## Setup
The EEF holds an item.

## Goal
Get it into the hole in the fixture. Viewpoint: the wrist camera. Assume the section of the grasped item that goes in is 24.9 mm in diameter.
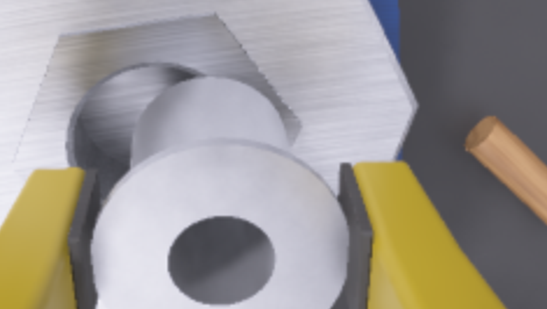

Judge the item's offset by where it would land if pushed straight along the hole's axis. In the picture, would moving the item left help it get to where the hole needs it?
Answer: Yes

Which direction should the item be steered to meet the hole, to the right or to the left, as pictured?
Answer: It should be steered to the left.

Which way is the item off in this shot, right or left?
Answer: It's off to the right.

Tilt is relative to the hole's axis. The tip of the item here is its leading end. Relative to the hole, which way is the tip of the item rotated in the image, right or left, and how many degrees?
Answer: Right, 2 degrees

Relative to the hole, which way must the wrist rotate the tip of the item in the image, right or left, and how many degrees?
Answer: Left, 2 degrees

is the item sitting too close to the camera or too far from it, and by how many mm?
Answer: too far from the camera, 1.3 mm

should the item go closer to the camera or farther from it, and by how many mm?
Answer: closer to the camera, 1.3 mm

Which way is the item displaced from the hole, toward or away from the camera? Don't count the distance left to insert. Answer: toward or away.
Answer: away
